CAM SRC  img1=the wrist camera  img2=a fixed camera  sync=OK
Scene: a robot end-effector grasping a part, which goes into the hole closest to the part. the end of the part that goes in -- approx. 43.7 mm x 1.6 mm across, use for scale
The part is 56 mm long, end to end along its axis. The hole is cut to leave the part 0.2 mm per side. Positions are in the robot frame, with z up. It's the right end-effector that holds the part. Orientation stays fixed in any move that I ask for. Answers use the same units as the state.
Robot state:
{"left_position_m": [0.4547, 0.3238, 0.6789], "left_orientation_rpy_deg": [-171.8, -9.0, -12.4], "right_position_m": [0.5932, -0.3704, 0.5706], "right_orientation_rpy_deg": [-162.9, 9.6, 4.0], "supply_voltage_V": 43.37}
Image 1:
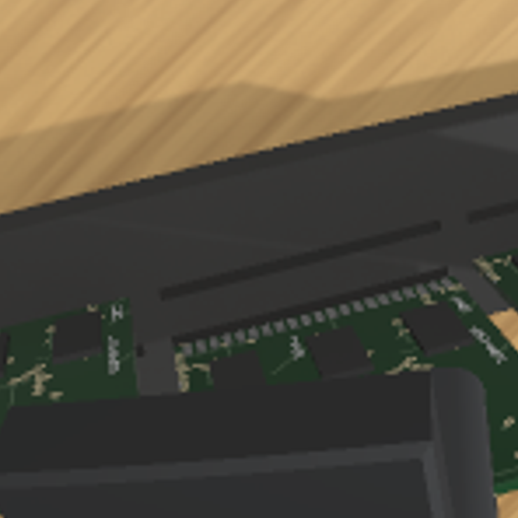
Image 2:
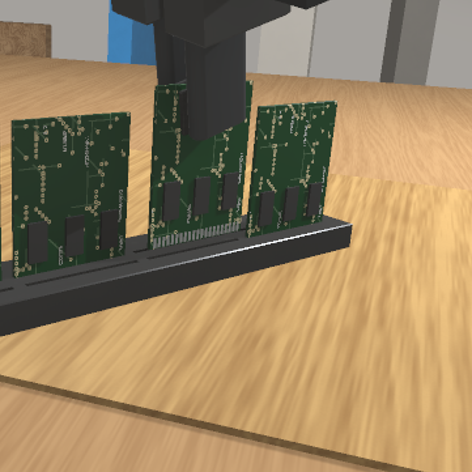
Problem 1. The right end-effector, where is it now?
[0.5932, -0.3704, 0.5706]

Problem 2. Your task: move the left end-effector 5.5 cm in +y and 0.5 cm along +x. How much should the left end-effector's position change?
[0.0050, 0.0550, 0.0000]
